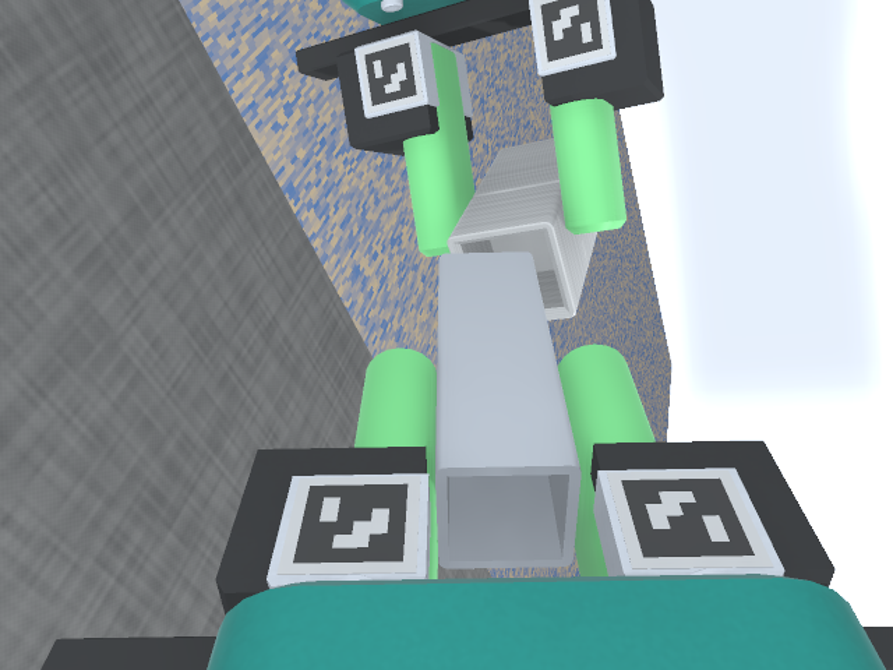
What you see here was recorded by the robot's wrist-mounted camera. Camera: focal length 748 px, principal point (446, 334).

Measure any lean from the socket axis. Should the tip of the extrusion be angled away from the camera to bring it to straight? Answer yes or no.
no

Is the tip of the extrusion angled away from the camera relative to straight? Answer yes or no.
yes

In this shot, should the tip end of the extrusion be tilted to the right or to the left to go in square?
It should be tilted to the right.

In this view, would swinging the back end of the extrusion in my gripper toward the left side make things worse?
No

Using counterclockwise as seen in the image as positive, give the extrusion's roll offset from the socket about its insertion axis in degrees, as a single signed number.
-16

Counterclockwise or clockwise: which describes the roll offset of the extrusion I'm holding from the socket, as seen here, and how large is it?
Clockwise, 16°.

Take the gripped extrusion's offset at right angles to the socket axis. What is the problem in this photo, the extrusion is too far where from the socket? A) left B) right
A

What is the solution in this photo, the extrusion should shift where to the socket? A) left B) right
B

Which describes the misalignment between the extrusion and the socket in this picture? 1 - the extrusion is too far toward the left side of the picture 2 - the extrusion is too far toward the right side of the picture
1

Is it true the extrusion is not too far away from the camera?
Yes

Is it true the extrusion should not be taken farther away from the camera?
No

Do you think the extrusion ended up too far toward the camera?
Yes
